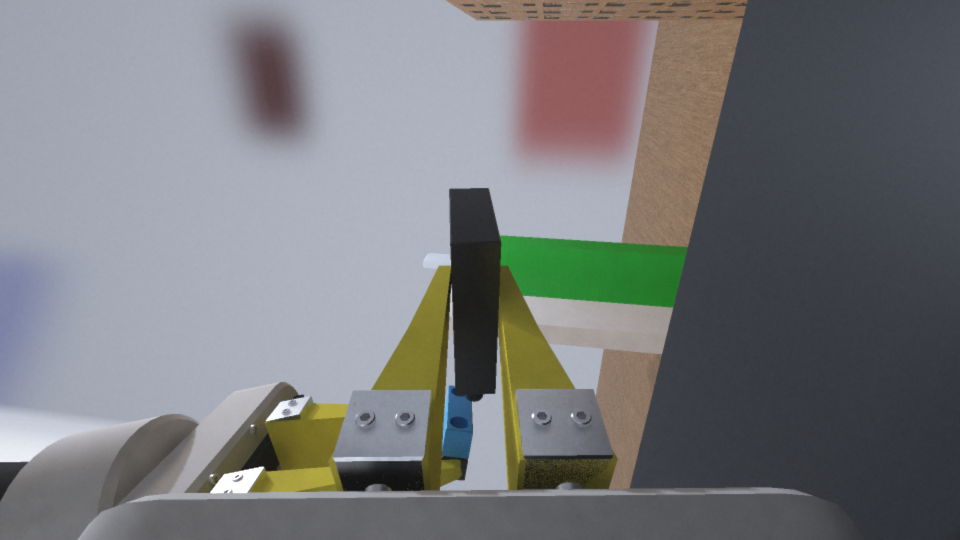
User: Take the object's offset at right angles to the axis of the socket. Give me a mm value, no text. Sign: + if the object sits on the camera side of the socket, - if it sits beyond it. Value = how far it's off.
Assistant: -8
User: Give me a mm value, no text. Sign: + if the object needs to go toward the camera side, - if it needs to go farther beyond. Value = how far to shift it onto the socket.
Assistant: 8
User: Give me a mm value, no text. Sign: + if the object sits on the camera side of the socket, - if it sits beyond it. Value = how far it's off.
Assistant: -8
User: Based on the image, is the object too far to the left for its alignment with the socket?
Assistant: No
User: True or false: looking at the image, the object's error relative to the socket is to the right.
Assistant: True
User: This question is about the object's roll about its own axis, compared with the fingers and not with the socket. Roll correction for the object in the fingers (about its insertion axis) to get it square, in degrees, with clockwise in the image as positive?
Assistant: 3°
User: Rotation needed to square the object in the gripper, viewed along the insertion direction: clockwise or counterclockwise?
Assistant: Clockwise
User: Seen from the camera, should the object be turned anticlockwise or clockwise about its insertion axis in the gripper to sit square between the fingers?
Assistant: Clockwise
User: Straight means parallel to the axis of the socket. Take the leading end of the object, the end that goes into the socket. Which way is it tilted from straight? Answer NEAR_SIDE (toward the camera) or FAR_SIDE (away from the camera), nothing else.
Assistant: FAR_SIDE
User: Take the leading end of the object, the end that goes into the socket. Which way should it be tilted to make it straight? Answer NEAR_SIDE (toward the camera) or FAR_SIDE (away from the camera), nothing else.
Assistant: NEAR_SIDE
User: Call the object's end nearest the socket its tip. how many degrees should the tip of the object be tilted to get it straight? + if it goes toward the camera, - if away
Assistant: +20°
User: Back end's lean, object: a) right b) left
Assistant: b
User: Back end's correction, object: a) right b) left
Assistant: a
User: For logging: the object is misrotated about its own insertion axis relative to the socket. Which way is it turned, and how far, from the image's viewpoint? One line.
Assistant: counterclockwise 3 degrees
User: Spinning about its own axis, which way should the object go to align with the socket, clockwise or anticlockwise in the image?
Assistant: It should go clockwise.
